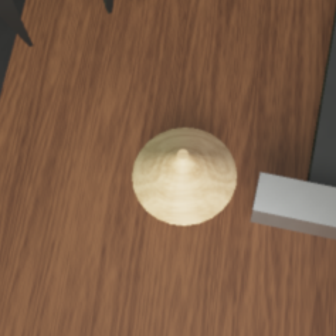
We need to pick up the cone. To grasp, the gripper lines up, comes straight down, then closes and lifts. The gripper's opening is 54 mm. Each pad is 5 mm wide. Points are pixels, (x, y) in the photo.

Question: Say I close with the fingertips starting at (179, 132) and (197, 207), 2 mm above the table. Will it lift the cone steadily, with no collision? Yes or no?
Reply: No
